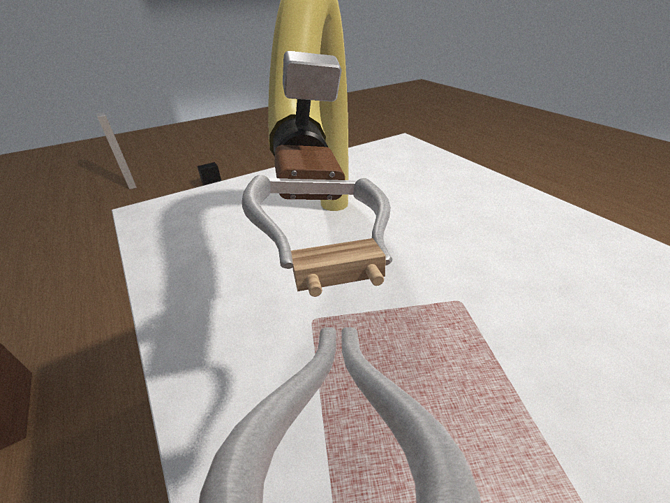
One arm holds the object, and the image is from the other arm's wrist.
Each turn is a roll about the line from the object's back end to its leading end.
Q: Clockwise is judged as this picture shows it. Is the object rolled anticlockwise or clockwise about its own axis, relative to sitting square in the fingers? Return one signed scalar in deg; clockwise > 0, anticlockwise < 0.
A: -8
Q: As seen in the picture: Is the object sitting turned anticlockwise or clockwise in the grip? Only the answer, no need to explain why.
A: anticlockwise
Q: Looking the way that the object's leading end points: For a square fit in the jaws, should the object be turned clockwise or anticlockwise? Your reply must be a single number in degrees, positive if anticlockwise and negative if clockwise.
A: 8
